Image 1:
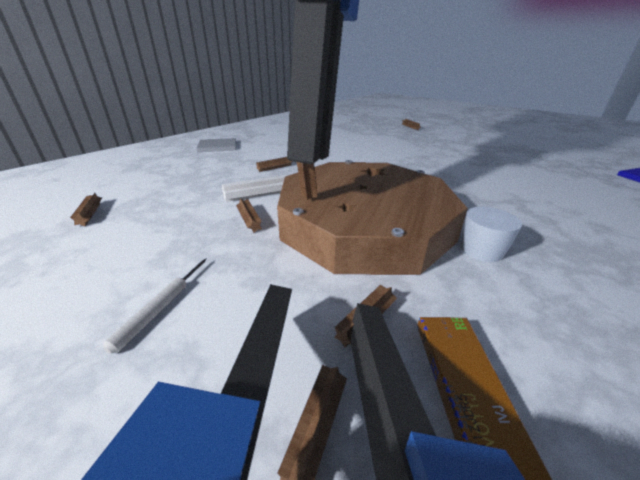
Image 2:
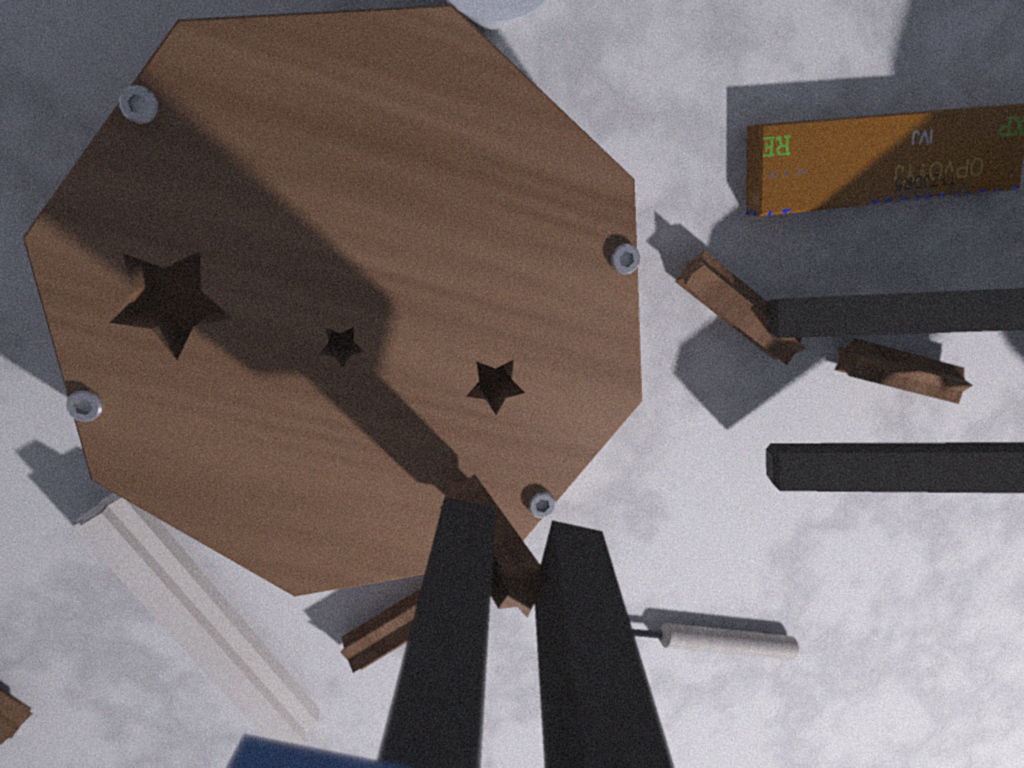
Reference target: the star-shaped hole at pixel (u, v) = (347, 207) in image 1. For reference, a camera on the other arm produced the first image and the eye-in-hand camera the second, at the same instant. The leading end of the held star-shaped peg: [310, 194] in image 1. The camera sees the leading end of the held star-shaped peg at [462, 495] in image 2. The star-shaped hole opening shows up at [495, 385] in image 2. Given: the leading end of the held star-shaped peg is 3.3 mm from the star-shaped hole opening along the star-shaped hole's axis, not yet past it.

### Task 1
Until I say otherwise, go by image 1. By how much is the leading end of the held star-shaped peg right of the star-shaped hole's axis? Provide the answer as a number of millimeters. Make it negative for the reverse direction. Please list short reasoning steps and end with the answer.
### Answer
Tip at [310, 194], star-shaped hole at [347, 207]
Gap along the axis ≈ 3.3 mm
Pushed straight in, it lands at [310, 199]
Its miss has a component of 37.4 px left
Scale that way ≈ 1.59 px/mm
Offset = 37.4 / 1.59 = 23.5 mm
Answer: -23.5
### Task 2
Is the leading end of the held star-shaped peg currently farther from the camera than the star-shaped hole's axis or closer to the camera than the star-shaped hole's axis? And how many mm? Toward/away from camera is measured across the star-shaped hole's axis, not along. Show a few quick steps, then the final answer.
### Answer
Image 1: tip at [310, 194], star-shaped hole at [347, 207]
Image 2: tip at [462, 495], star-shaped hole at [495, 385]
Let g be the gap along the axis, d the offset away from image 1's camera, and s the offset to the right in image 1
s ≈ -23.5 mm
In image 1 it looks 6.4 mm out along the axis: 0.89 g + 0.45 d + 0.03 s = 6.4
In image 2 it looks -18.4 mm across the axis (right is positive): -0.9 d + 0.43 s = -18.4
Solving: g = 3.3 mm, d = 9.2 mm
Answer: farther, 9.2 mm
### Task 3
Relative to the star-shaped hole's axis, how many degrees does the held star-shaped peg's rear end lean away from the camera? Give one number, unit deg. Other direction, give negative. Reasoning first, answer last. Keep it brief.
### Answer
If it were straight, the held star-shaped peg would be seen about 65° from end-on
It's seen about 55° from end-on
Its rear end leans 65 - 55 = 10° closer to the camera, so its tip points farther from the camera
Answer: -10
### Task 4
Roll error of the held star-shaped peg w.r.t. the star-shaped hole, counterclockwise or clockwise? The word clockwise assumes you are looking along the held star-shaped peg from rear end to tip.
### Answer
counterclockwise
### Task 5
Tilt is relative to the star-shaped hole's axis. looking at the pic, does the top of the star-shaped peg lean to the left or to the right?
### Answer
left
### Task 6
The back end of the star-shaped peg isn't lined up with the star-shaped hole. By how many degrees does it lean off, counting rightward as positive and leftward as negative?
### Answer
-5°
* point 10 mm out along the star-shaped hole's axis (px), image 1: [348, 192]
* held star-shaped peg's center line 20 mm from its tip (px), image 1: [306, 167]
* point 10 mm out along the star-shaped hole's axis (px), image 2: [503, 398]
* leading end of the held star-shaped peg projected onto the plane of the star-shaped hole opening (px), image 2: [460, 489]
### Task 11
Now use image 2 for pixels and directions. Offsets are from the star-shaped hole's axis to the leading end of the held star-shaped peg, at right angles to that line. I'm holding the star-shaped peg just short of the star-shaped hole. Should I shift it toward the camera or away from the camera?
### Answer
I should shift it toward the camera.
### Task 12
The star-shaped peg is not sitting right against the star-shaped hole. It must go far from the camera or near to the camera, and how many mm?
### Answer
Near to the camera, by 20.0 mm.
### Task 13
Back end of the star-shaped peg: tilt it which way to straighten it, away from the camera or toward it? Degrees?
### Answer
Toward the camera, 8°
